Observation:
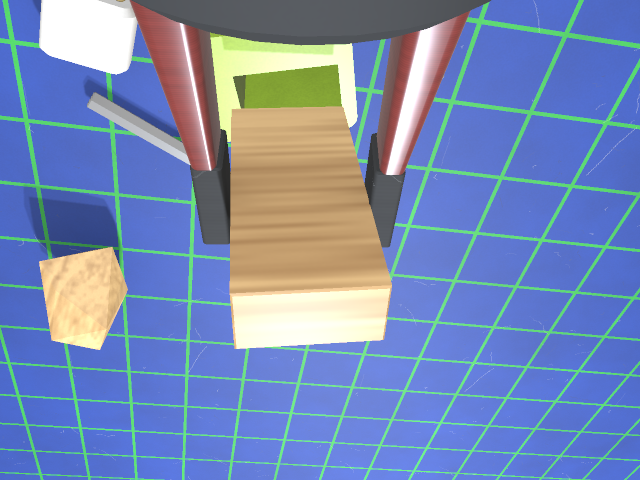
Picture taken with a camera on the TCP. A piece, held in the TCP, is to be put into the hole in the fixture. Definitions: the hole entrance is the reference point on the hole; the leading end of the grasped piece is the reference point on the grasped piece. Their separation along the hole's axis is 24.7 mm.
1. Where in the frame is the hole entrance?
(289, 93)

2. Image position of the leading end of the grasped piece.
(287, 131)

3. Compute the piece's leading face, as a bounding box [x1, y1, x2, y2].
[233, 107, 341, 155]

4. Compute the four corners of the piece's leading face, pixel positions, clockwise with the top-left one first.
(233, 109), (341, 107), (338, 152), (236, 155)

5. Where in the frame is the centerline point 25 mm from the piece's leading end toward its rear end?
(293, 178)

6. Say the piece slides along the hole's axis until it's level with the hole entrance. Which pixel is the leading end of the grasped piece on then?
(286, 81)

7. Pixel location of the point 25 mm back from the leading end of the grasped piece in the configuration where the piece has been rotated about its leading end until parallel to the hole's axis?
(288, 191)

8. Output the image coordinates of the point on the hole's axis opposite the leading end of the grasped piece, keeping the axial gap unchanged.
(290, 143)

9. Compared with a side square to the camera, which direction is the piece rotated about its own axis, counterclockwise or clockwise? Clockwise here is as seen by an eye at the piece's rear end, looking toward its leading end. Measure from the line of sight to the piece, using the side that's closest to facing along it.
Clockwise

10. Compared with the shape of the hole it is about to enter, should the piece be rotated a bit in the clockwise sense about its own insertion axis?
No

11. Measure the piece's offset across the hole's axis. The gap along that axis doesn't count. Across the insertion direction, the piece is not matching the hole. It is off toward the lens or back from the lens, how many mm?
Toward the lens, 5 mm.

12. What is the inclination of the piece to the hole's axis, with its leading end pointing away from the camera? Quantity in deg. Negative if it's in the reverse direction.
11

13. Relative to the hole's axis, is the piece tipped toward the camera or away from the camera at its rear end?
Toward
